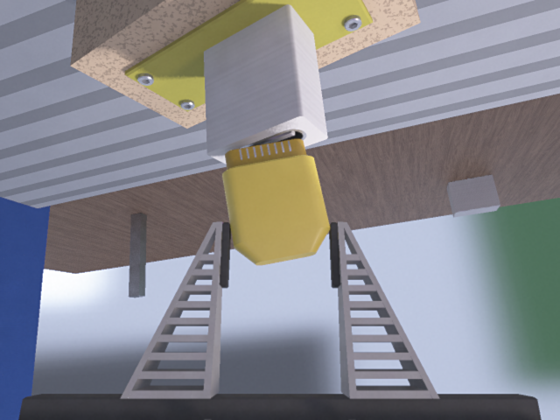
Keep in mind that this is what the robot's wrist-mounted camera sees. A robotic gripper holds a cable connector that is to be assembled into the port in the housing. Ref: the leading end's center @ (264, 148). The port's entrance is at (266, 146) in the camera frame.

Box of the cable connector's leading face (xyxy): [224, 138, 302, 158]
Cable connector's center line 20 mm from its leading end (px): (276, 207)
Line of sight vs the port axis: 63 degrees
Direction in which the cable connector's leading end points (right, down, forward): [-0.19, -0.94, 0.27]
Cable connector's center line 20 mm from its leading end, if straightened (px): (269, 207)
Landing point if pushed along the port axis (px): (264, 144)

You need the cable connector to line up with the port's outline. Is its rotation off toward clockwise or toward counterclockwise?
It's off toward clockwise.

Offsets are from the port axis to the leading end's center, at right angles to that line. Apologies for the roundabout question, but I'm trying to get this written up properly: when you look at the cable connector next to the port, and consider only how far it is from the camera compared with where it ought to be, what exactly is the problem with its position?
It's too close to the camera

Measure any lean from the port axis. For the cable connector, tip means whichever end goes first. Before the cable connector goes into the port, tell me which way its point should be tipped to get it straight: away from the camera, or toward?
Away

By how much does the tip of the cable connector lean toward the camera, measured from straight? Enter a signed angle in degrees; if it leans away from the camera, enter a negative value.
2°

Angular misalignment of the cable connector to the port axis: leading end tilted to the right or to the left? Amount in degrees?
Left, 6 degrees
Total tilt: 6 degrees
